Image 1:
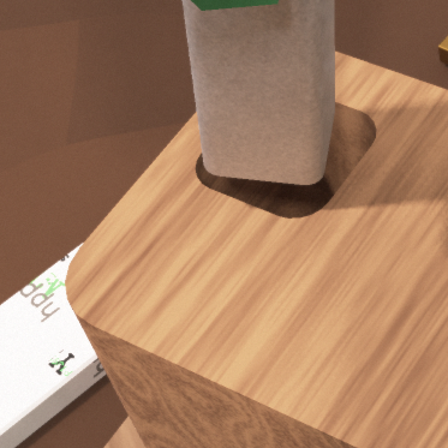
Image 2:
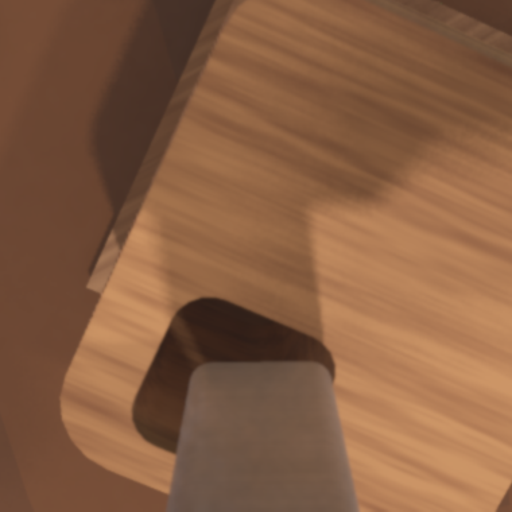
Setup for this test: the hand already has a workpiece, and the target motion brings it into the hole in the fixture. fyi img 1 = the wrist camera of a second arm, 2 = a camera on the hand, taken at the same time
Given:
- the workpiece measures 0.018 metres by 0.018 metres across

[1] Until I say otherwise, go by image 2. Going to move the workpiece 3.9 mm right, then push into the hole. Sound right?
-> Not yet. That move goes the wrong way. Swing the workpiece's back end 9° farther from the camera, pivoting on its tip. Twist it 25° clockwise, as seen from its back end. Shift the workpiece 3.9 mm left. Then guide it straight in.
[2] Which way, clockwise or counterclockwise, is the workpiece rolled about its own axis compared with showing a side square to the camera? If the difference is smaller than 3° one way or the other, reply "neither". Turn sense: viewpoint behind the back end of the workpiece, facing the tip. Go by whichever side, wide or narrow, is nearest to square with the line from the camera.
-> neither
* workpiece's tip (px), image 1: (270, 135)
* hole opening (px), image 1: (286, 149)
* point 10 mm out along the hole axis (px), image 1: (273, 103)
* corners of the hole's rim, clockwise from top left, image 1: (265, 76), (389, 121), (308, 228), (181, 177)
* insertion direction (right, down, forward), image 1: [0.09, 0.56, 0.82]
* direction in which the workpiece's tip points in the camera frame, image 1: [-0.05, 0.54, 0.84]
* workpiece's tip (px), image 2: (260, 432)
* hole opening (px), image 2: (233, 392)
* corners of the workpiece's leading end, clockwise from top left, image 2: (189, 362), (331, 360), (332, 502), (189, 504)
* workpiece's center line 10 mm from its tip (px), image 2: (261, 481)
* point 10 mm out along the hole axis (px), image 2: (229, 444)
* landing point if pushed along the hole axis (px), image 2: (261, 395)
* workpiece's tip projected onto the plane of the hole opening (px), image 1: (279, 167)
